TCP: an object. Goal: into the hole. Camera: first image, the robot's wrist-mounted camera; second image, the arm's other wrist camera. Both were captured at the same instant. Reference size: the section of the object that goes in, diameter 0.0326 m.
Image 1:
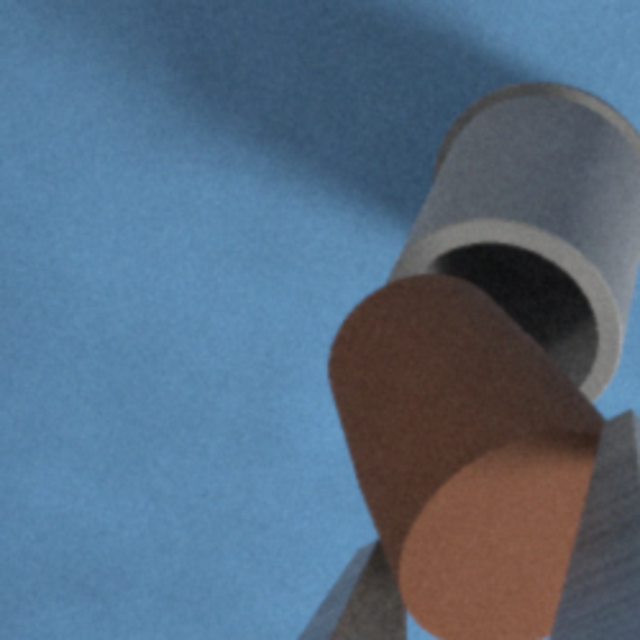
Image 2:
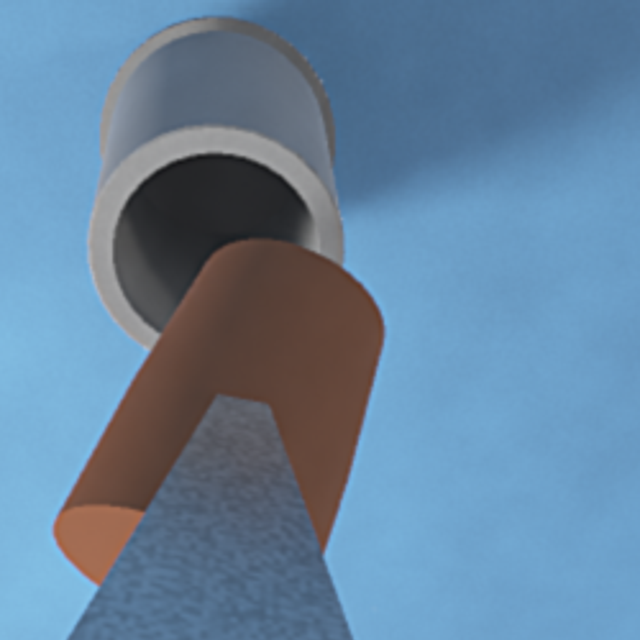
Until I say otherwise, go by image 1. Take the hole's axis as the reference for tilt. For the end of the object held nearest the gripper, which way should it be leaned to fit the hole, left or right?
left
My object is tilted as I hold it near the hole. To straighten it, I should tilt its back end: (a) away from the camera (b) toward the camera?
a
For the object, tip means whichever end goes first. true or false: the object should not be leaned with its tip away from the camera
true
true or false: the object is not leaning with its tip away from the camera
false
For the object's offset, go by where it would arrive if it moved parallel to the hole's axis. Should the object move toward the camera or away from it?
away
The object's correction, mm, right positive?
10.5 mm
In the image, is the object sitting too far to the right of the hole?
No
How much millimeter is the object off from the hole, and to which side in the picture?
10.5 mm to the left
